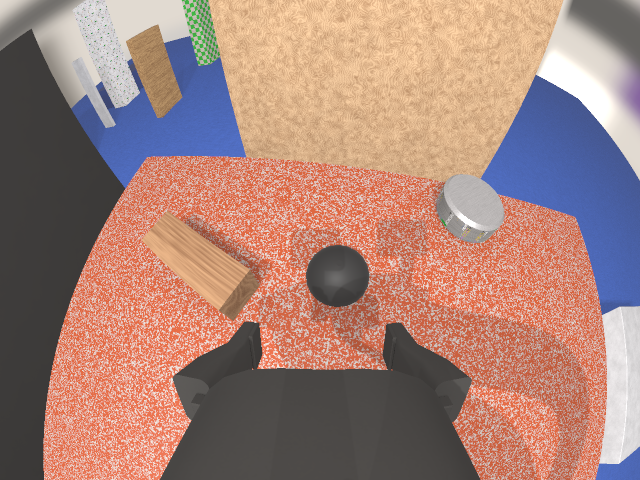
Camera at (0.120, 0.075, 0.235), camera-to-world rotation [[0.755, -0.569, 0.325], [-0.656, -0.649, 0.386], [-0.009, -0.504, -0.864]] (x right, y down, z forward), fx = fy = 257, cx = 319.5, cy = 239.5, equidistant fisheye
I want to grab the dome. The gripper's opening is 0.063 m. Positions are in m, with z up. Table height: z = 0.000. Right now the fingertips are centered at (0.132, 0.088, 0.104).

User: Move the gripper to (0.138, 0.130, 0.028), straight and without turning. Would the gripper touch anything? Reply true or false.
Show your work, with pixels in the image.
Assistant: Path of the gripper's tip: (322, 341) to (295, 310)
Height above the table: 0.104 m to 0.028 m
Nothing is in the way.
Answer: false
